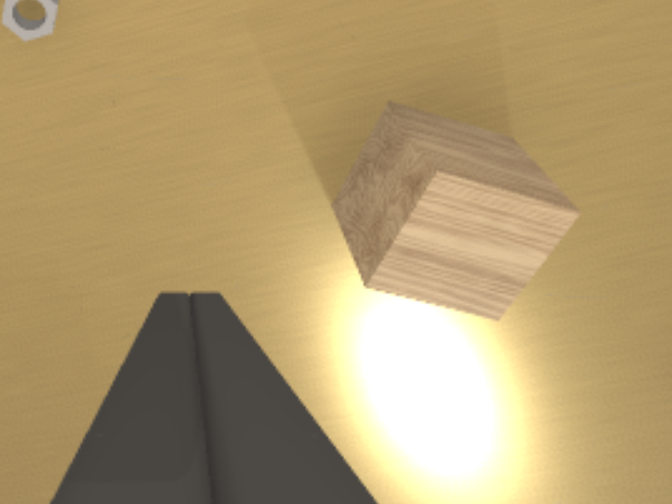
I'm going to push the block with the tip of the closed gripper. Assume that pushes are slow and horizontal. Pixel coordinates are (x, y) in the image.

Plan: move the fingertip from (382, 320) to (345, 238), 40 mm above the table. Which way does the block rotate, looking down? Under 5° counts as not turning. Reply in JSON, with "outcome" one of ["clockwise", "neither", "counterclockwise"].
{"outcome": "clockwise"}
